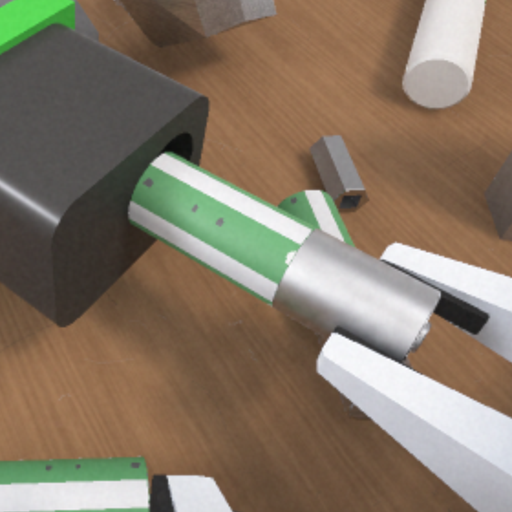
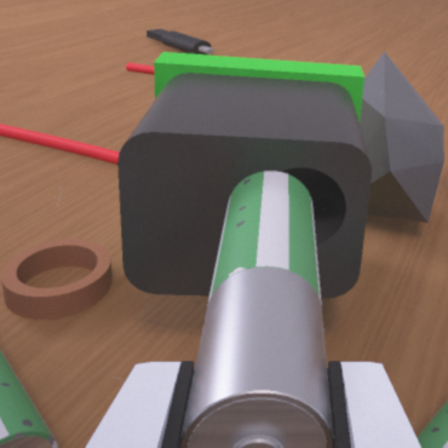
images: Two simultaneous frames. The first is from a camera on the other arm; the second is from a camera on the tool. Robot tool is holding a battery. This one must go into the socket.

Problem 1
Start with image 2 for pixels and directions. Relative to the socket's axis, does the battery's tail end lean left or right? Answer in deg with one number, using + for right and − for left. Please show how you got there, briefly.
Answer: Tip at [270, 208]
50 mm back along its center line: [263, 349]
If it were straight, that would be at [258, 355]
The difference has a component of 4.9 px right
At about 5.96 px/mm, that's 4.9 / 5.96 = 0.8 mm
Its tail end leans asin(0.8 / 50) = 1° that way, so its tip points left
Answer: +1

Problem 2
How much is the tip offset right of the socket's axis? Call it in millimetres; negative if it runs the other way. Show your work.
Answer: Tip at [270, 208], socket at [300, 209]
Gap along the axis ≈ 0.4 mm
Pushed straight in, it lands at [270, 207]
Its miss has a component of 29.7 px left
Scale that way ≈ 3.99 px/mm
Offset = 29.7 / 3.99 = 7.4 mm
Answer: -7.4

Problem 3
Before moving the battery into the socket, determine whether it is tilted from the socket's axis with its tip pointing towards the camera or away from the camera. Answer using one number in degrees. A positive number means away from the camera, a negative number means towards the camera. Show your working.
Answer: If it were straight, the battery would be seen about 30° from end-on
It's seen about 28° from end-on
Its tail end leans 30 - 28 = 2° towards the camera, so its tip points away from the camera
Answer: +2
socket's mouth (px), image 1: [167, 172]
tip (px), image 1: [152, 188]
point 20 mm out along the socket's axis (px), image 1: [232, 209]
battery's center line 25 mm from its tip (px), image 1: [235, 235]
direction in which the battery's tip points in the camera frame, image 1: [-0.79, -0.46, 0.40]
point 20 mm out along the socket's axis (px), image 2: [300, 254]
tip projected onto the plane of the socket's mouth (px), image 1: [150, 187]
